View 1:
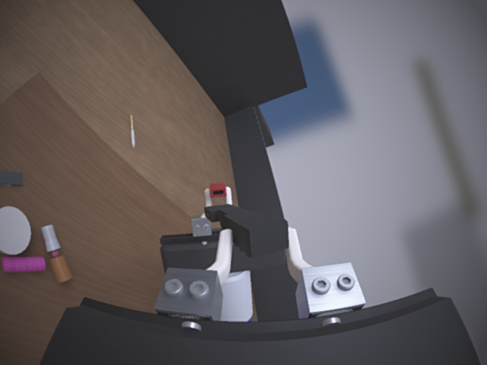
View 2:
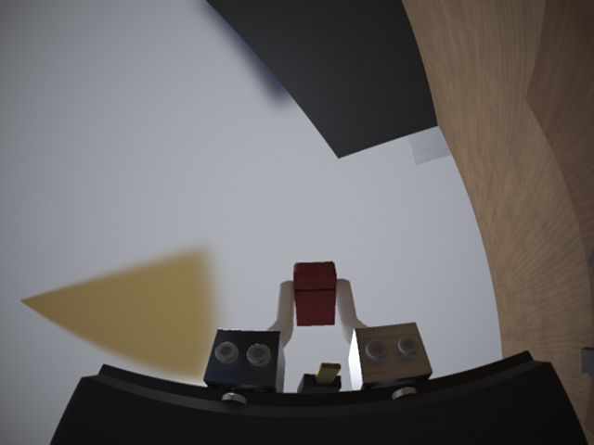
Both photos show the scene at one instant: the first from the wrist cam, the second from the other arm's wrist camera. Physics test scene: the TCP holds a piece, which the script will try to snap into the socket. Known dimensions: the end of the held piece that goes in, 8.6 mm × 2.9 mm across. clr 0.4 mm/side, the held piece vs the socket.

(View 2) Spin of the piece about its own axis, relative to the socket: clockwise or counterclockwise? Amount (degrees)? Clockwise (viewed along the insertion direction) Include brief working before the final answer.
Across its tip, its midline runs from (321, 365) to (340, 366)
Matched to the socket, that would run from (321, 365) to (340, 366)
So it's rolled about 0°
=> 0 degrees

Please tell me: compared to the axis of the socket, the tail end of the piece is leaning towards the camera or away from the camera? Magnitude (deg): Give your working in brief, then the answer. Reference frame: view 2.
Tip at (331, 365)
20 mm back along its center line: (320, 384)
If it were straight, that would be at (329, 389)
The difference has a component of 4.3 px away from the camera
At about 1.69 px/mm, that's 4.3 / 1.69 = 2.5 mm
Its tail end leans asin(2.5 / 20) = 7° that way, so its tip points towards the camera
=> away, 7 degrees

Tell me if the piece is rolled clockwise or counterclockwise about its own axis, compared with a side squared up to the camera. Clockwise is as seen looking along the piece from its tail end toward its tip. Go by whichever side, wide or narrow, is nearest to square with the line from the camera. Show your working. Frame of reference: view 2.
Across its tip, its midline runs from (321, 365) to (340, 366)
Square to the camera, that would run from (322, 361) to (339, 370)
So it's rolled about 27° clockwise
=> clockwise

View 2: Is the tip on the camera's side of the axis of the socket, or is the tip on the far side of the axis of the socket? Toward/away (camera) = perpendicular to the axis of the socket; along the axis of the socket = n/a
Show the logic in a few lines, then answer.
View 2: tip at (331, 365), socket at (315, 319)
View 1: tip at (212, 207), socket at (218, 192)
Let g be the gap along the axis, d the offset away from view 2's camera, and s the offset to the right in view 2
s ≈ 6.7 mm
In view 2 it looks 20.7 mm out along the axis: 0.72 g - 0.69 d + 0.03 s = 20.7
In view 1 it looks 9.9 mm out along the axis: 0.23 g - 0.97 d - 0.08 s = 9.9
Solving: g = 23.5 mm, d = -5.2 mm
=> camera's side

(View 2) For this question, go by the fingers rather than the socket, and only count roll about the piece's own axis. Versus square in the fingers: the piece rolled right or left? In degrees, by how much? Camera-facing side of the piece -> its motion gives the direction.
left, 4 degrees

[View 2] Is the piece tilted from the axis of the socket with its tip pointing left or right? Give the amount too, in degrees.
right, 13 degrees

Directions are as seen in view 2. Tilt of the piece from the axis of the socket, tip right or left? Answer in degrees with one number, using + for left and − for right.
-13
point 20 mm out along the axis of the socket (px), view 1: (219, 198)
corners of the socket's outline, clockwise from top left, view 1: (212, 190), (223, 189), (223, 194), (213, 195)
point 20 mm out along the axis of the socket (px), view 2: (315, 351)
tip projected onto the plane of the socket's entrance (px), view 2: (333, 328)
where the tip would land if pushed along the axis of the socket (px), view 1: (211, 199)
